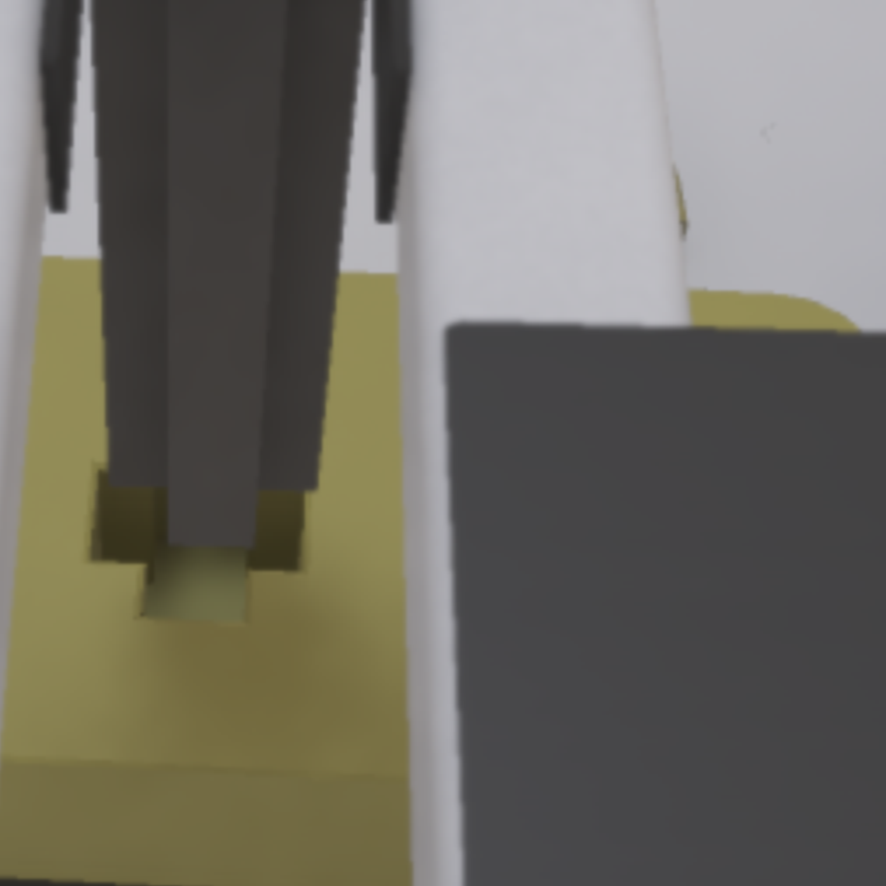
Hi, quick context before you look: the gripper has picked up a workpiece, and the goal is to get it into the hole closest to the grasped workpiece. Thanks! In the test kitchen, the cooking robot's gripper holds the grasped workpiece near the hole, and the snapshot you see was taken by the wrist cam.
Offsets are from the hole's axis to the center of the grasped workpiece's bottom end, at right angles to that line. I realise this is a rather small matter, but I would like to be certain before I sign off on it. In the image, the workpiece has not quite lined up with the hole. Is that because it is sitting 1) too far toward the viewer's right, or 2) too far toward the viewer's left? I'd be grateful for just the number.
1
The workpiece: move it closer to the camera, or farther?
Farther
